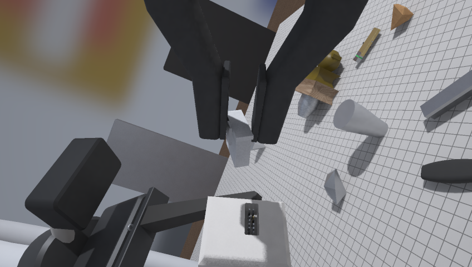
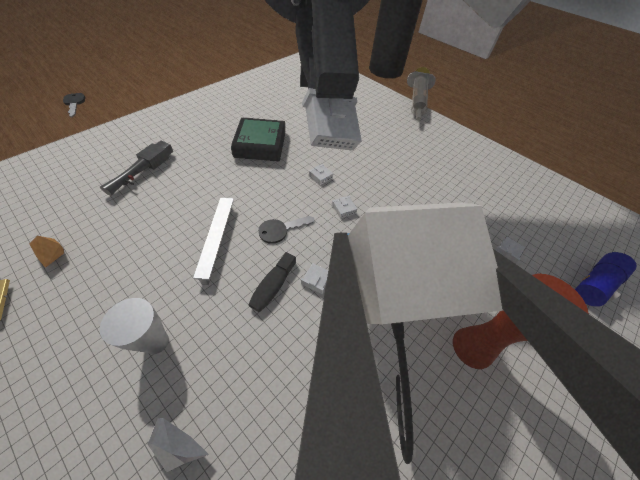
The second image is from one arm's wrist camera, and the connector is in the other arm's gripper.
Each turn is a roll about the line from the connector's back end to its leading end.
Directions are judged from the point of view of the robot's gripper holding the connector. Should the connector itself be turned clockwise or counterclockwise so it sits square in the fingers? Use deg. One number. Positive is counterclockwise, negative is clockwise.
-17
